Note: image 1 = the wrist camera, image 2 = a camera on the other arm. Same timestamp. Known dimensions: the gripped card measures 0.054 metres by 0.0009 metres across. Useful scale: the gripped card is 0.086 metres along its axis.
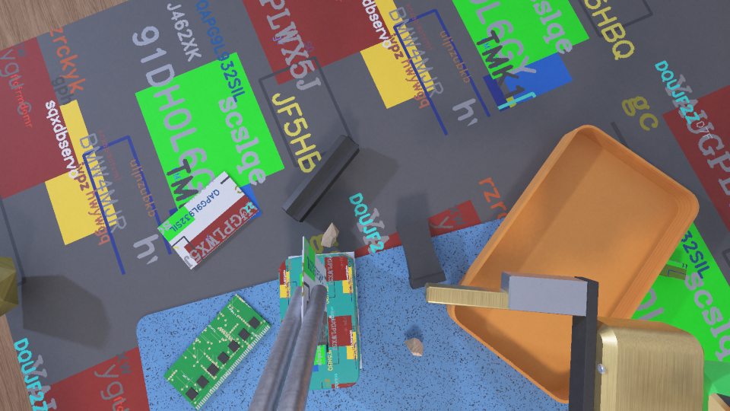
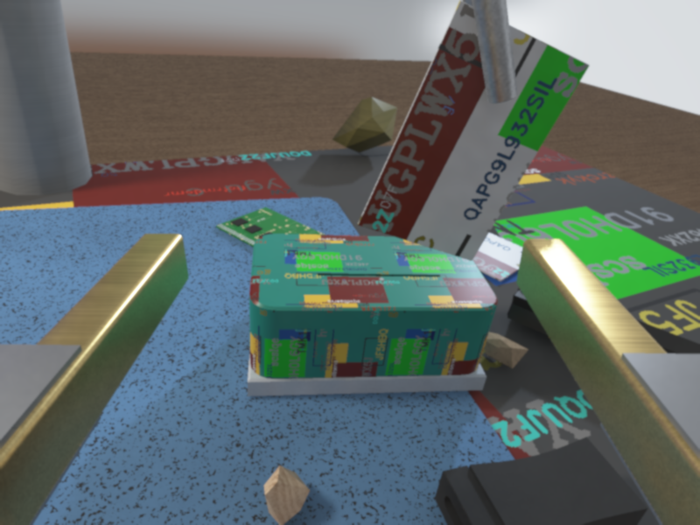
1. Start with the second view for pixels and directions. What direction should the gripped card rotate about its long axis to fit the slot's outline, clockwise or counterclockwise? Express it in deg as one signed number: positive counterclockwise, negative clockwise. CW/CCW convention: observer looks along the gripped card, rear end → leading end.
0

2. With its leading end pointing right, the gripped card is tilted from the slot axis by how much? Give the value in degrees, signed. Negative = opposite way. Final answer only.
-16

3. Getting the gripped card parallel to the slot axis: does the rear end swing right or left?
left

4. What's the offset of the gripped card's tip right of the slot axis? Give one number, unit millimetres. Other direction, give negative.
13.2

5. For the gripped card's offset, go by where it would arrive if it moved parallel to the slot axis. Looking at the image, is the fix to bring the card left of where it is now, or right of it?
The fix is to bring it left.

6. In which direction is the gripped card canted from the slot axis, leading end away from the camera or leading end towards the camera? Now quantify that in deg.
5 degrees towards

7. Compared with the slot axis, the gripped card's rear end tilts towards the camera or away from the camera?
away

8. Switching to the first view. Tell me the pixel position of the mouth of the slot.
(325, 317)

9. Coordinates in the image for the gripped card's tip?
(326, 305)

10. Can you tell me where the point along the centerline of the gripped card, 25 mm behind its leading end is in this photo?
(321, 301)

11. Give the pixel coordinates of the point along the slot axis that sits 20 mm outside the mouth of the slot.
(322, 323)

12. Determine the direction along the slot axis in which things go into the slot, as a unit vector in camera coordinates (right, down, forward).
[0.01, 0.11, 0.99]

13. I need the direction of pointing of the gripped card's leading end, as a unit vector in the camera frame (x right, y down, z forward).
[0.02, 0.40, 0.92]

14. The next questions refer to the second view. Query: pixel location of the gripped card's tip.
(416, 243)

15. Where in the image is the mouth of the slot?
(380, 275)

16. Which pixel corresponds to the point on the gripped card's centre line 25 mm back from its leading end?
(444, 191)

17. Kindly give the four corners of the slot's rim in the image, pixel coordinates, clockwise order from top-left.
(318, 273), (438, 274), (439, 277), (318, 275)

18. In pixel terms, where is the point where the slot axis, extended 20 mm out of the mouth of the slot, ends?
(386, 234)

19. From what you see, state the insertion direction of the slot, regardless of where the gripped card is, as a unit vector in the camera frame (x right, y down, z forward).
[-0.10, 0.86, 0.50]

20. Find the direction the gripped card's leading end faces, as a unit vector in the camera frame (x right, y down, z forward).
[-0.38, 0.81, 0.44]

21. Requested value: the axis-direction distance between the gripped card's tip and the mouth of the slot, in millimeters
18.2

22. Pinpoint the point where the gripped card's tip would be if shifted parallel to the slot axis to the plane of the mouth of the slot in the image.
(409, 280)

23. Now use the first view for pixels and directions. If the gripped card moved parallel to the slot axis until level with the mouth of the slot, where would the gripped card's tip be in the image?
(329, 300)
